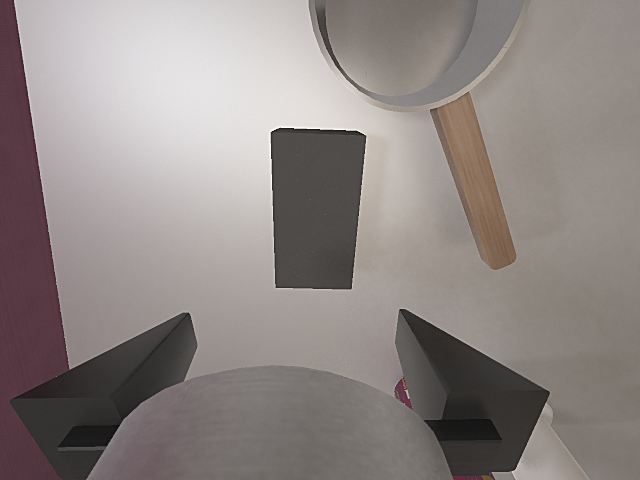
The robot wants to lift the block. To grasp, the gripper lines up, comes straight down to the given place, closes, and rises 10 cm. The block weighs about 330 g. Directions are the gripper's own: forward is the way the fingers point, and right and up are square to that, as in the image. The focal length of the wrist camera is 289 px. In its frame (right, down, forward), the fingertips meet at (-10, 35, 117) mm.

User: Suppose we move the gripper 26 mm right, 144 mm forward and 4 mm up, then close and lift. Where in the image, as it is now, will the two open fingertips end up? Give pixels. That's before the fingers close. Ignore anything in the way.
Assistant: (288, 208) and (384, 206)

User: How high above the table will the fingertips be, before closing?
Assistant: 13 mm

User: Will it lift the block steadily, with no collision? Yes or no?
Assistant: No

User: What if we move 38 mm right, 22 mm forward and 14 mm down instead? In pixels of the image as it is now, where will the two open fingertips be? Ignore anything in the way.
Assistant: (293, 318) and (459, 315)

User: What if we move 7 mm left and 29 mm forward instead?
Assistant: (203, 288) and (368, 285)

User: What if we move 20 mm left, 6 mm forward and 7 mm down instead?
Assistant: (157, 334) and (346, 331)

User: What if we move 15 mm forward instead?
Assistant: (207, 306) and (388, 304)
